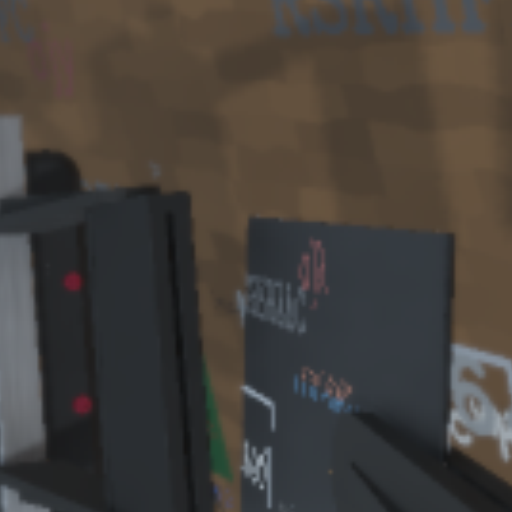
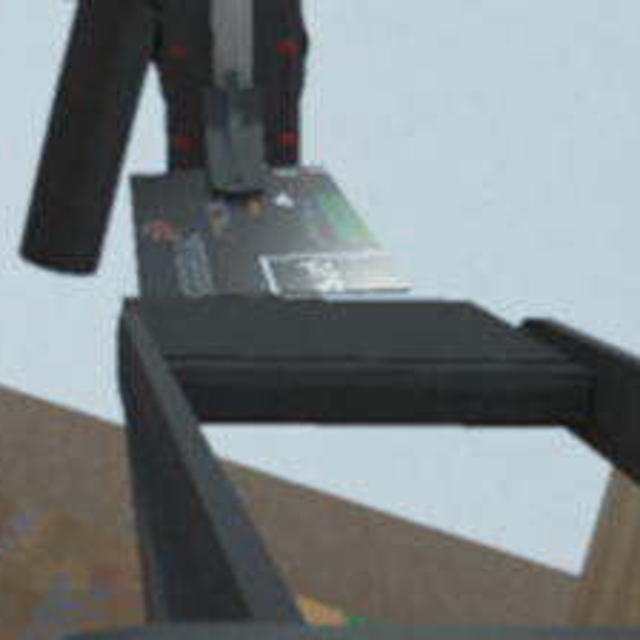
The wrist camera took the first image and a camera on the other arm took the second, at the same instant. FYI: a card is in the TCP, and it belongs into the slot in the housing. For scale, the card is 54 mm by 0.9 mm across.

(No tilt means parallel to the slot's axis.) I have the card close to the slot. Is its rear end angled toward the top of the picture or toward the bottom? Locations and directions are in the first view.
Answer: Bottom
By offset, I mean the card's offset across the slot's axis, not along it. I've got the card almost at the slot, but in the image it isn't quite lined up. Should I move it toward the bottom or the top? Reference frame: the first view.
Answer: top
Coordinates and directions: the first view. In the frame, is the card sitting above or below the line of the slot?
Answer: Below
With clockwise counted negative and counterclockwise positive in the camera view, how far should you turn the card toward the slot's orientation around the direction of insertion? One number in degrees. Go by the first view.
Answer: +5°
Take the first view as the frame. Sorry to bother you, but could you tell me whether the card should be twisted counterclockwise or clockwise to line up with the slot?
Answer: Counterclockwise
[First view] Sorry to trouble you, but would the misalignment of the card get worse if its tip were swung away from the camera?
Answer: Yes
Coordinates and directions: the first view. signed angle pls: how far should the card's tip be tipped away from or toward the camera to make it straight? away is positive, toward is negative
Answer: -9°
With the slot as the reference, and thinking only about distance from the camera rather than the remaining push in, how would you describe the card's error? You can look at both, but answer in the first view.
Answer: Further from the camera than the target
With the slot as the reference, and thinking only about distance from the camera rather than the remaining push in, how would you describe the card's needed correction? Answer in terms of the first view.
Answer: Closer to the camera
